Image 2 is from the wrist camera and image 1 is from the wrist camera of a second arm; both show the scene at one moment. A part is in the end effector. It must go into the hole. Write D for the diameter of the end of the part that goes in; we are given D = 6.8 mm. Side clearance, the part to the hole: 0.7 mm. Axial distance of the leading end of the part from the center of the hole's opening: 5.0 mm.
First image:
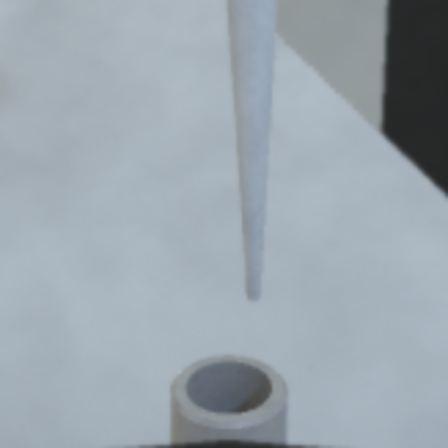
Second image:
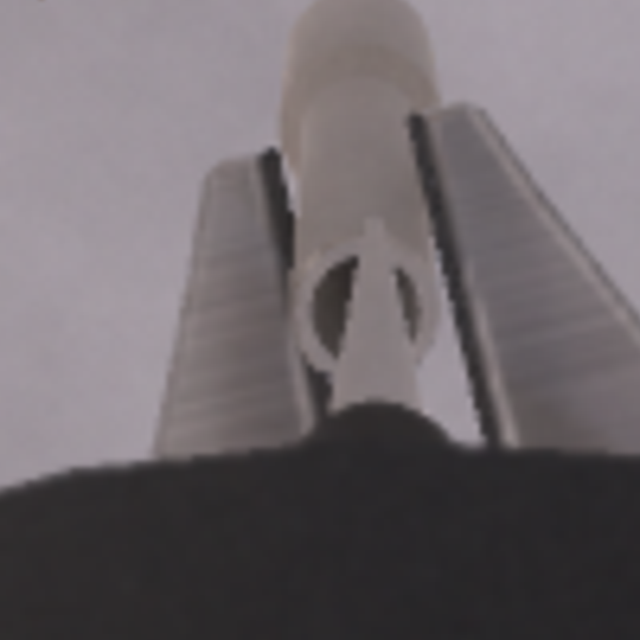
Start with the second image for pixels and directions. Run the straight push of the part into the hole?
No. Move the part 0.9 mm left and 7.7 mm away from the camera. Then push it straight in.
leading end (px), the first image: [253, 297]
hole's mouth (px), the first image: [228, 386]
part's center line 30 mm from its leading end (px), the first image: [252, 9]
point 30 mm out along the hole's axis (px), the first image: [228, 84]
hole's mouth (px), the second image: [365, 311]
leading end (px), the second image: [375, 225]
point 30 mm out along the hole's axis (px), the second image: [369, 473]
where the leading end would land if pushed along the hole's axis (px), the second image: [374, 205]
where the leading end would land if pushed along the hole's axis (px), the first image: [253, 342]
